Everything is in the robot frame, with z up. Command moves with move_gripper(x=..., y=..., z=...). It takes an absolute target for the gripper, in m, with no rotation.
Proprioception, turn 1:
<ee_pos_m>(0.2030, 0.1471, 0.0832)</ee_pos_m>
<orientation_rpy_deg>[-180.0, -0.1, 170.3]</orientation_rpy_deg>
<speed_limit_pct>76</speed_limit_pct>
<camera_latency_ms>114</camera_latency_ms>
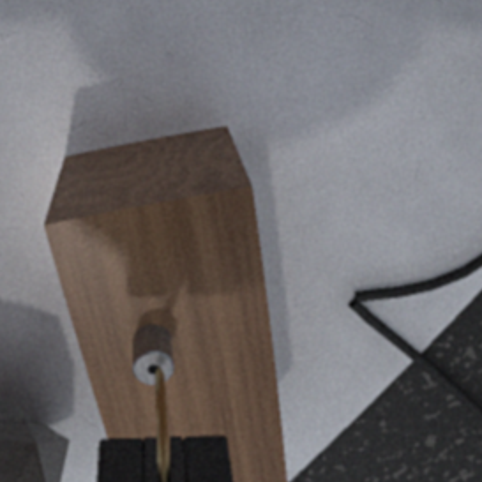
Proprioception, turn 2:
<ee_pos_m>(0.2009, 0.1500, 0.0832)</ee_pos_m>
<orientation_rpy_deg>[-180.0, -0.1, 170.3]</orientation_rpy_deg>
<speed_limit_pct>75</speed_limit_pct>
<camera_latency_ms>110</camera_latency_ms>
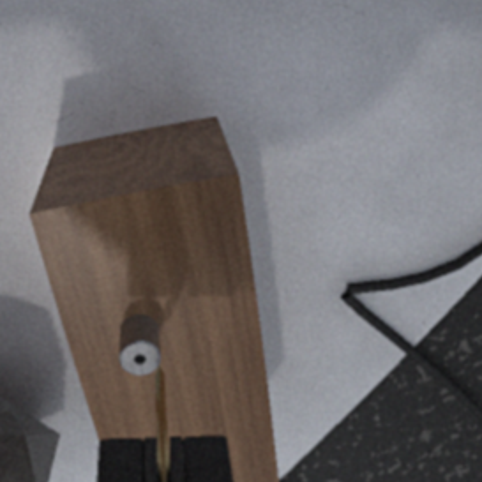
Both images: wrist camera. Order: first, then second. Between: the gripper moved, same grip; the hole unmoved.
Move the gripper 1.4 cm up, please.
move_gripper(x=0.2009, y=0.1500, z=0.0972)
